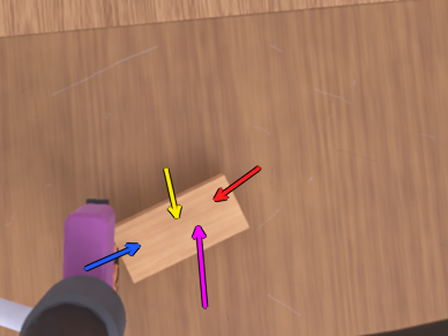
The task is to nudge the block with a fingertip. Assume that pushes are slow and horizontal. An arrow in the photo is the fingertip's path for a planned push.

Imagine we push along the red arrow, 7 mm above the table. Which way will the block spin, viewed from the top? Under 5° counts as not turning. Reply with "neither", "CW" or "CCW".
neither

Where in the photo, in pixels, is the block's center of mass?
(179, 226)

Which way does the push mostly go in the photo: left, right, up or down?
left

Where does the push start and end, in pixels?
From (258, 168) to (216, 199)
